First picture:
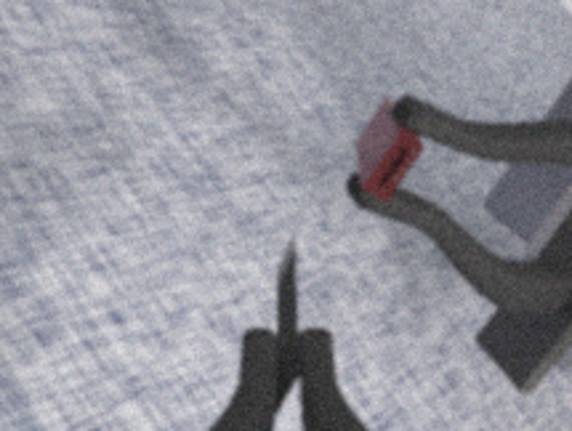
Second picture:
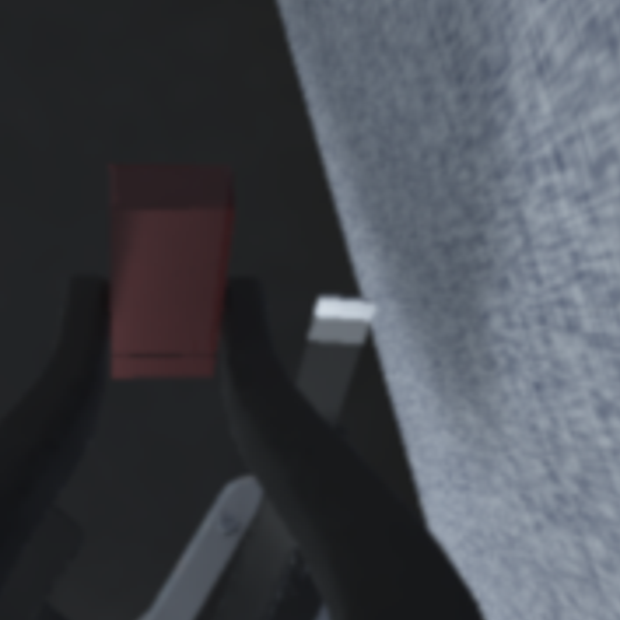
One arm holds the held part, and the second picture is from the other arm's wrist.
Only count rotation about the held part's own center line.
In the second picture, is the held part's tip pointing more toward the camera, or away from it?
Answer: Toward

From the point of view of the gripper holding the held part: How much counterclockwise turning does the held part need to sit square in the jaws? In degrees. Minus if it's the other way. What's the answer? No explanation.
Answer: 27
